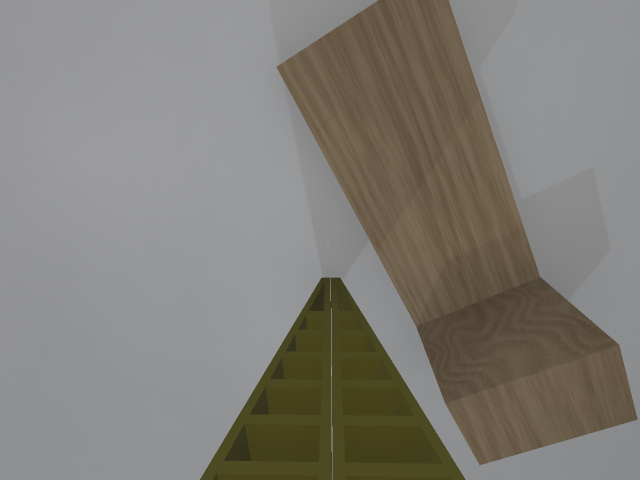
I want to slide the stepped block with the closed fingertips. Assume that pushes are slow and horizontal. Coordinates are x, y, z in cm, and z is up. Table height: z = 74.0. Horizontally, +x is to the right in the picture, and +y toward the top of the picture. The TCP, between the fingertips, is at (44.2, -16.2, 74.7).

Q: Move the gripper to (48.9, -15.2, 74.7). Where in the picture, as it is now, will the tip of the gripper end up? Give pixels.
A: (439, 272)

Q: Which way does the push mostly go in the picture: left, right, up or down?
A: right

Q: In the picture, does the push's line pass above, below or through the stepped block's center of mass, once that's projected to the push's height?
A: Above it

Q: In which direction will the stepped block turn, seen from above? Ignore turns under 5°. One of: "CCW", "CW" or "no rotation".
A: CW
